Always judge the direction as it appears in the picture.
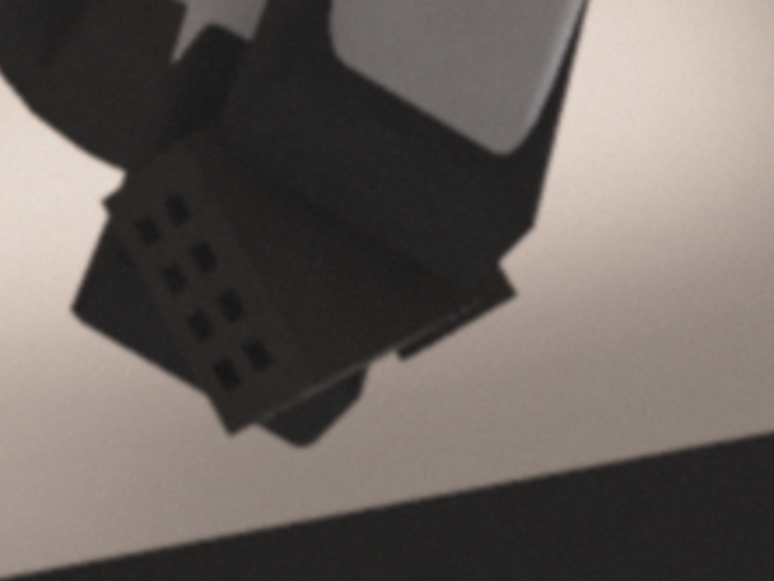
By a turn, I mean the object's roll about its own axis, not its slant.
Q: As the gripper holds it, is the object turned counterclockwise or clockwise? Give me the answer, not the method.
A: Clockwise
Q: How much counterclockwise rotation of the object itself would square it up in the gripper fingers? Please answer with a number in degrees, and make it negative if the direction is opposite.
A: 10
